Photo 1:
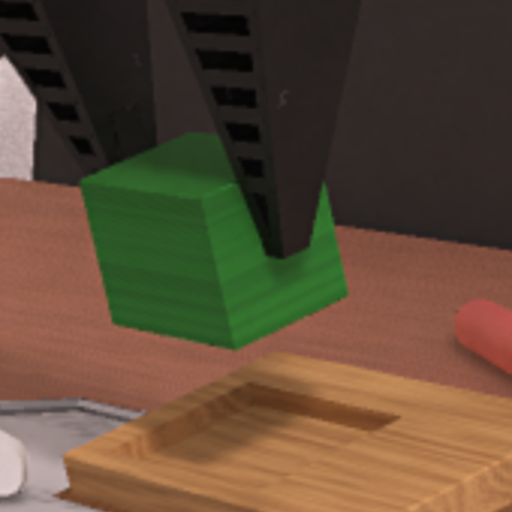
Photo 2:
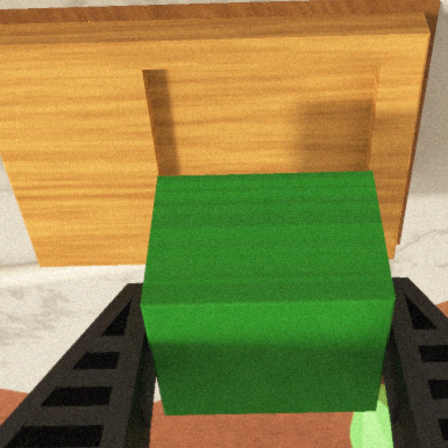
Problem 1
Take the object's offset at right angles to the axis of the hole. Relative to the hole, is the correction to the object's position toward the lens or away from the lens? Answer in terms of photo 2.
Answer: Toward the lens
